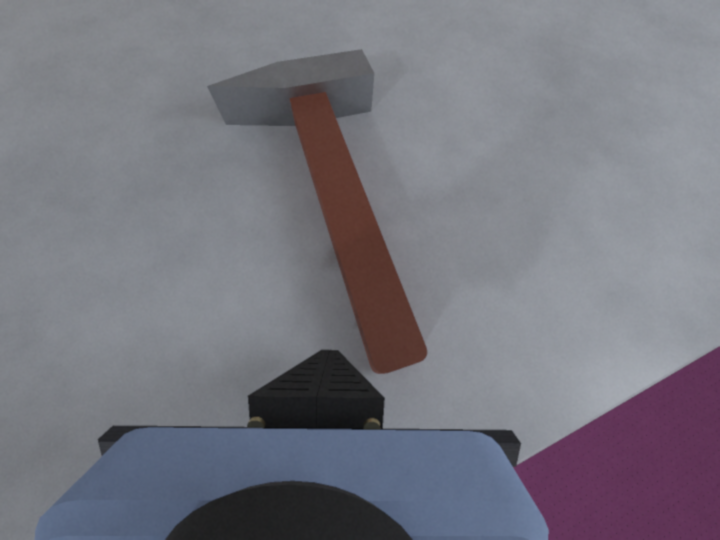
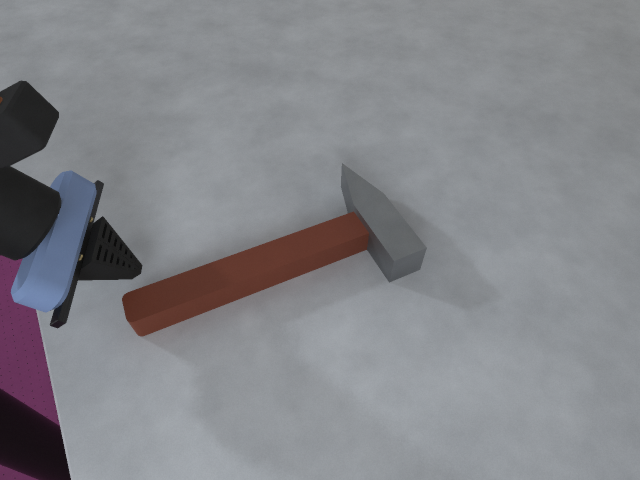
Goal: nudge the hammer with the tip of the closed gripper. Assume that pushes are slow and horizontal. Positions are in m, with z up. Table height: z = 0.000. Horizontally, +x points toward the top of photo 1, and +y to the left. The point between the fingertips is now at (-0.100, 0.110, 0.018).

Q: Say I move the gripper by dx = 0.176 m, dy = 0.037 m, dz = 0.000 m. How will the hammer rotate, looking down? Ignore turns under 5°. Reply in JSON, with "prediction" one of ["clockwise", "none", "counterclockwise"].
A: {"prediction": "none"}

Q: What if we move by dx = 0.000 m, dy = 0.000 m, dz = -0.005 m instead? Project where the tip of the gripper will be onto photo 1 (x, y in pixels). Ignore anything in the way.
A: (330, 361)

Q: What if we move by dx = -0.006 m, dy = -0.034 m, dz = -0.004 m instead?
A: (398, 373)

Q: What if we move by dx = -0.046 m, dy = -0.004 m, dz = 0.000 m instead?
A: (335, 475)
